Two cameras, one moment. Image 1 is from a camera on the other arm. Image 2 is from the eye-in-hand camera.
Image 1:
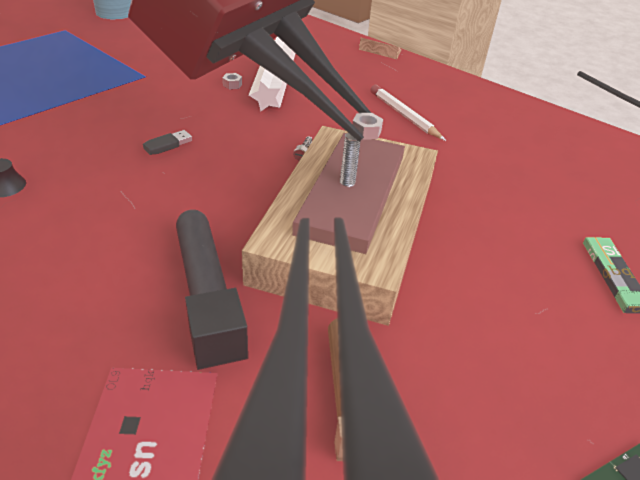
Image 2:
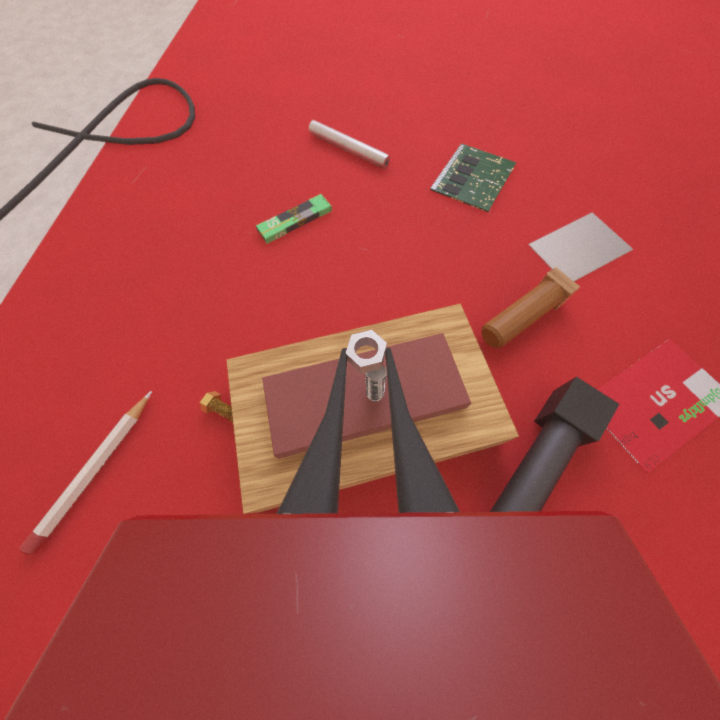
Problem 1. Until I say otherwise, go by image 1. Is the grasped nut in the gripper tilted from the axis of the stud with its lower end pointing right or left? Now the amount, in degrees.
1 degree left
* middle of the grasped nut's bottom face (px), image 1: (366, 132)
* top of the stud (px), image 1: (353, 135)
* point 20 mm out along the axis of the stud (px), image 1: (356, 105)
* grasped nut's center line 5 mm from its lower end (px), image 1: (367, 125)
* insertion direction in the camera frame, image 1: [-0.06, 0.75, 0.66]
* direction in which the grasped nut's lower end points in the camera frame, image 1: [-0.08, 0.75, 0.65]
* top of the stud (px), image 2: (375, 370)
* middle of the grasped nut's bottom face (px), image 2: (366, 356)
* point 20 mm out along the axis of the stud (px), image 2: (376, 352)
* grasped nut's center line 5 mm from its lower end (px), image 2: (366, 351)
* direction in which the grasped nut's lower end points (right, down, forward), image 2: [0.03, 0.40, 0.91]
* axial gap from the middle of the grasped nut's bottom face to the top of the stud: 3 mm
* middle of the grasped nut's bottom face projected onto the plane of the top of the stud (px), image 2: (366, 358)
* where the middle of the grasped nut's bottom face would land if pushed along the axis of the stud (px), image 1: (365, 136)
